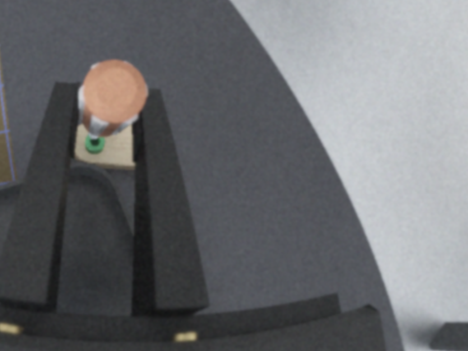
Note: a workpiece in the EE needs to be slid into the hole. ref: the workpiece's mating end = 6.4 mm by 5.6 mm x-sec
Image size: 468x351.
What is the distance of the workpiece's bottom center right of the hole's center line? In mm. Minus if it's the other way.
-1.1

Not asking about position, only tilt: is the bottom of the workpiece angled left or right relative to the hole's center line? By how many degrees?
Left, 2.3 degrees

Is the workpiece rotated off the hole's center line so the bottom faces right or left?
Left

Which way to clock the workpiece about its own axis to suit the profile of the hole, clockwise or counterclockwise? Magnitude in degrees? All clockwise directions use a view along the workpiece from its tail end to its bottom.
Can't tell exactly from this view: probably between 20.0 degrees clockwise and 8.0 degrees counterclockwise. A closer look or another angle would help.

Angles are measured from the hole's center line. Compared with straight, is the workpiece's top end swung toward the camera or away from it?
The top end is swung toward the camera.

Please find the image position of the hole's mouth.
[95, 141]

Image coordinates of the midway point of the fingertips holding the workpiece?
[106, 95]

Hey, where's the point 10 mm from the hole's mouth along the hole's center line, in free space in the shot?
[95, 135]

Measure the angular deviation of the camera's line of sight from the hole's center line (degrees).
17.3 degrees

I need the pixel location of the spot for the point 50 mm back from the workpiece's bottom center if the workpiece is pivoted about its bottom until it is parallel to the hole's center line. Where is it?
[98, 94]

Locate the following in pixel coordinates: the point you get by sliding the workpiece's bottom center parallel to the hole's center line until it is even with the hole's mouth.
[93, 139]
